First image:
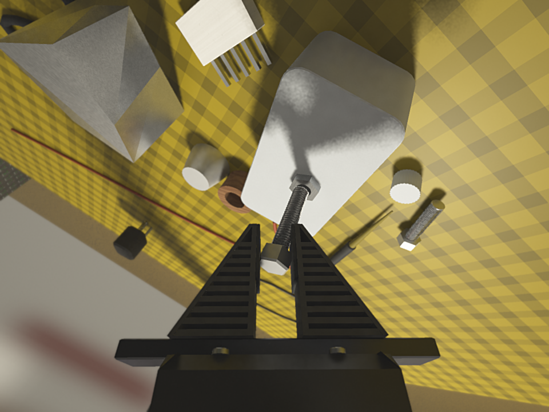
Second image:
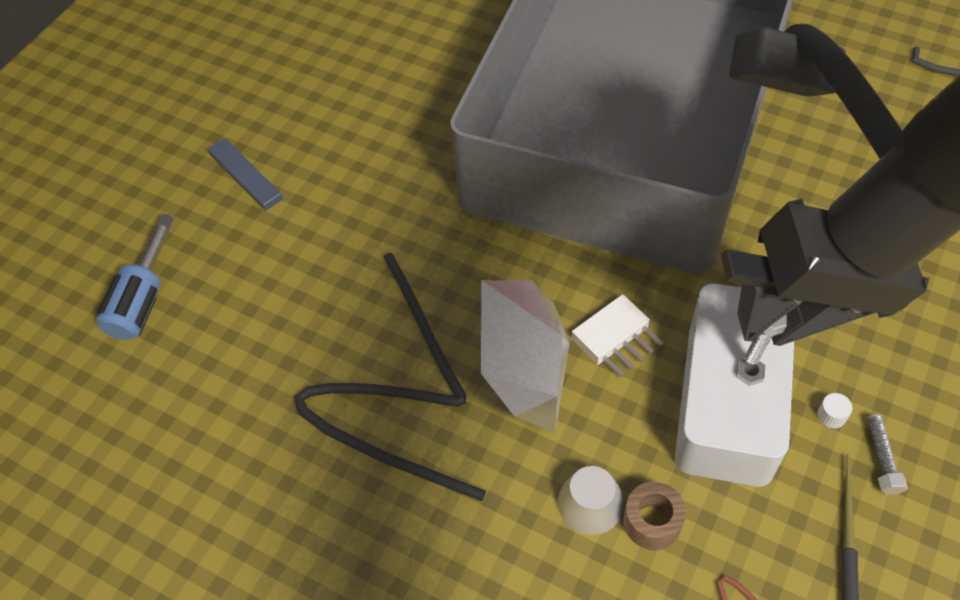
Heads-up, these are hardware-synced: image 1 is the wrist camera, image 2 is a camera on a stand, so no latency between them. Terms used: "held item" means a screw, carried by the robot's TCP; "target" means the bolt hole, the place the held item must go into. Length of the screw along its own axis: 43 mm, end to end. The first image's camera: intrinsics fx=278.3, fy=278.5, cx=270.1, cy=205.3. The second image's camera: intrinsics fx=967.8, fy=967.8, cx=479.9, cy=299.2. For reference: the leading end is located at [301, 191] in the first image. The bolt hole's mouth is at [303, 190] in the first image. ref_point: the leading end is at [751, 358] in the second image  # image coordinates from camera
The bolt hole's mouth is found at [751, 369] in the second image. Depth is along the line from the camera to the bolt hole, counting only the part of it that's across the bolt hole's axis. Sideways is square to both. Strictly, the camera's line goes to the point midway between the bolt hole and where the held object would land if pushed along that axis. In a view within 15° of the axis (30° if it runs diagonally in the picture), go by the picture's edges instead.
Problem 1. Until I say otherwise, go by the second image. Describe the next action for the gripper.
Swing the screw's rear end 4 deg left, pivoting on its leading end. Move the screw 2 mm right and 4 mm closer to the camera. Then slide it straight in.
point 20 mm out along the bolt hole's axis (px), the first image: [289, 218]
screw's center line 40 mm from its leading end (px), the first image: [274, 260]
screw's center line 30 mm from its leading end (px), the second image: [767, 330]
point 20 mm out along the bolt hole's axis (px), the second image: [758, 350]
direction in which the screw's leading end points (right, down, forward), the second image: [-0.02, 0.52, 0.85]
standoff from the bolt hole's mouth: 5 mm
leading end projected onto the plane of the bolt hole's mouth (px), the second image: [749, 362]
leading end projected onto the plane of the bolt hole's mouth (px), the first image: [304, 184]
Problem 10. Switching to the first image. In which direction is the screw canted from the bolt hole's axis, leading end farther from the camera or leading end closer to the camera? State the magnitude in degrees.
closer, 1 deg
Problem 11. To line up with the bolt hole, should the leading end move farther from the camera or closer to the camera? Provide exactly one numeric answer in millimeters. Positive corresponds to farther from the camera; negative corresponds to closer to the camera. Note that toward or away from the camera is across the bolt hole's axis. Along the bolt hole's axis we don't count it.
4
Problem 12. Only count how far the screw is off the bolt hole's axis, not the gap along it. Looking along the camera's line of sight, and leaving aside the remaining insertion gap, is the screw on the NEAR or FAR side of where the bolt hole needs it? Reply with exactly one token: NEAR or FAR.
NEAR
